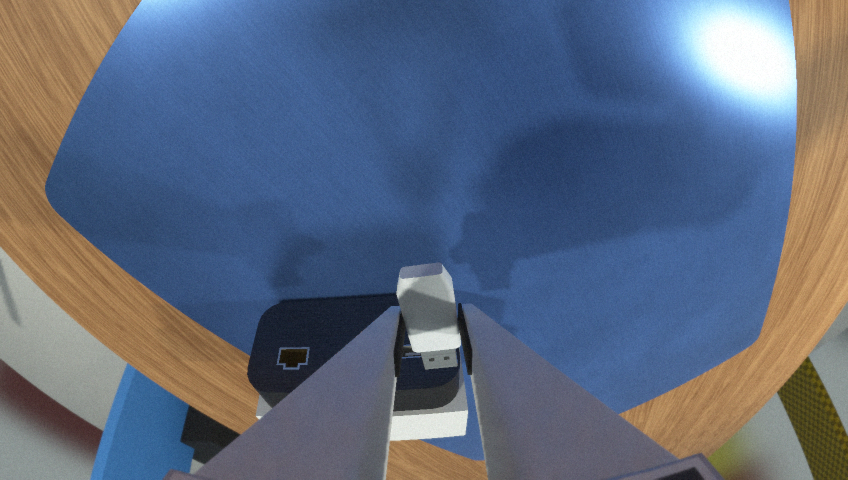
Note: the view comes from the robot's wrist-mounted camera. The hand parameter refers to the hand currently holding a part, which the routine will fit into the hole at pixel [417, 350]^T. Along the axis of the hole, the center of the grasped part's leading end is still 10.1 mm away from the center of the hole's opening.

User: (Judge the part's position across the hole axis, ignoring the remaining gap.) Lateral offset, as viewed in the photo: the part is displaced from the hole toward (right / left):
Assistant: Right
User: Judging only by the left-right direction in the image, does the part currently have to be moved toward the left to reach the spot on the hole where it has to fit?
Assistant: Yes
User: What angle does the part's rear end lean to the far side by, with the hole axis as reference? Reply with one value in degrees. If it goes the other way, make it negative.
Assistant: 7
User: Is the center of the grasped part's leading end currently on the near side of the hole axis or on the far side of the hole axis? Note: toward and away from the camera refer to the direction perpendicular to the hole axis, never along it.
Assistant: near side
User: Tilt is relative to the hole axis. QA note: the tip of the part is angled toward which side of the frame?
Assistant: Right
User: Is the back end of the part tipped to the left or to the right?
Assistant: left
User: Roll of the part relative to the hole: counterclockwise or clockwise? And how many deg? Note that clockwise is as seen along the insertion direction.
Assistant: clockwise, 3 degrees
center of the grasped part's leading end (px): (441, 363)
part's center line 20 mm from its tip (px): (433, 327)
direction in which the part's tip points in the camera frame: [0.16, 0.82, 0.56]
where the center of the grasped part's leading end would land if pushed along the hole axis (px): (441, 376)
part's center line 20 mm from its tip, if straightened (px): (440, 332)
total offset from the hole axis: 15.5 mm
